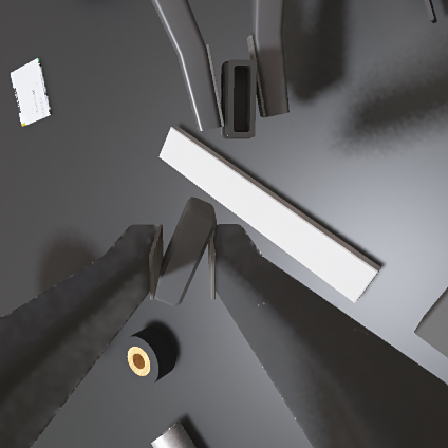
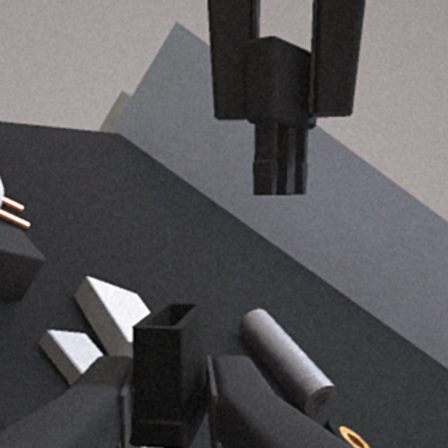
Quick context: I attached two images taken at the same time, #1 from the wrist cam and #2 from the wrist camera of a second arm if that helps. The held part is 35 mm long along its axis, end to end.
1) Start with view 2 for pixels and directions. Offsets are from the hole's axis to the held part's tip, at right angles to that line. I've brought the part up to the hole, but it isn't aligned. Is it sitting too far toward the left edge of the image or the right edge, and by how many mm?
The right edge, 25 mm

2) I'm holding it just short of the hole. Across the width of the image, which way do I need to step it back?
To the left.

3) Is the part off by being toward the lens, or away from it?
Away from the lens, 39 mm.

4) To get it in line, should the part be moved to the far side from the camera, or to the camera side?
To the camera side, 39 mm.

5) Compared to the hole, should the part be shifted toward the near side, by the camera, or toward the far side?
Toward the near side, 39 mm.
